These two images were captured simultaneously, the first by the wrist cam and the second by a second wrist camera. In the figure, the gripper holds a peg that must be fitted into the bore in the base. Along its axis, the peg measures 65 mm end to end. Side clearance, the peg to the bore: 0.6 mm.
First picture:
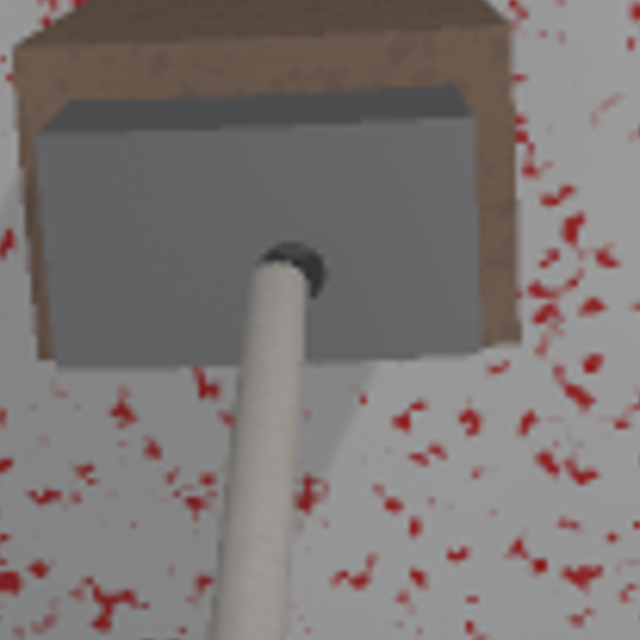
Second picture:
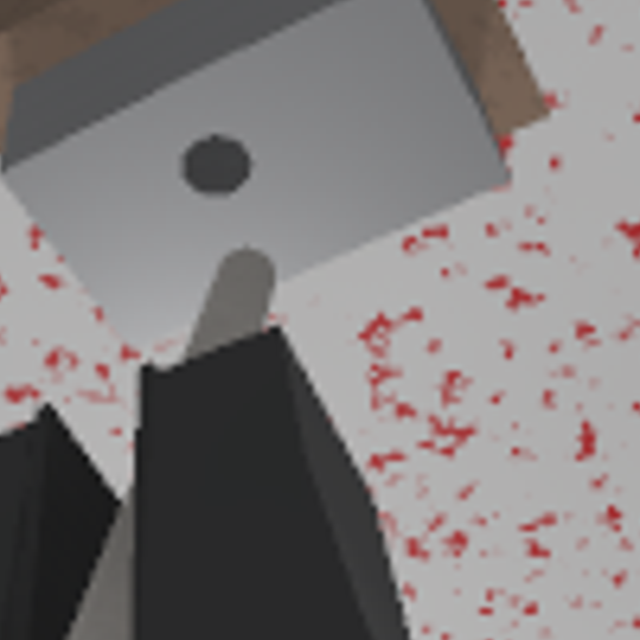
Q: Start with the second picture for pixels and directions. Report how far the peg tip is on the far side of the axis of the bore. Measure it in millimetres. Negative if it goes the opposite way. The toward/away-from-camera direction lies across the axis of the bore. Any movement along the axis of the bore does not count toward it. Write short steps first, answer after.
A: The second picture: tip at [247, 274], bore at [216, 166]
The first picture: tip at [277, 281], bore at [291, 274]
Let g be the gap along the axis, d the offset away from the second picture's camera, and s the offset to the right in the second picture
s ≈ 1.8 mm
In the second picture it looks 8.4 mm out along the axis: 0.5 g + 0.86 d - 0.01 s = 8.4
In the first picture it looks 0.7 mm out along the axis: 0.3 g - 0.91 d - 0.27 s = 0.7
Solving: g = 12.2 mm, d = 2.7 mm
Answer: 2.7
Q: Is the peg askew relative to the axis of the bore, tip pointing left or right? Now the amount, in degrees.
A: right, 7°
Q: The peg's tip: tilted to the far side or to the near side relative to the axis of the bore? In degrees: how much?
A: far side, 19°
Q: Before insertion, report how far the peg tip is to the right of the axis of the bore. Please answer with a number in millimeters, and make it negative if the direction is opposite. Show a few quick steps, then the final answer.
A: Tip at [247, 274], bore at [216, 166]
Gap along the axis ≈ 12.0 mm
Pushed straight in, it lands at [240, 192]
Its miss has a component of 22.3 px right
Scale that way ≈ 12.23 px/mm
Offset = 22.3 / 12.23 = 1.8 mm
Answer: 1.8
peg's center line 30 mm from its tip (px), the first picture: [252, 583]
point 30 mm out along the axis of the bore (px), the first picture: [277, 411]
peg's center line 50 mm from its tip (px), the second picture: [144, 582]
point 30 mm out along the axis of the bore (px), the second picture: [229, 398]
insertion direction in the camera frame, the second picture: [0.02, -0.72, 0.69]
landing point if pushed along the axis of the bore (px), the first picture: [283, 238]
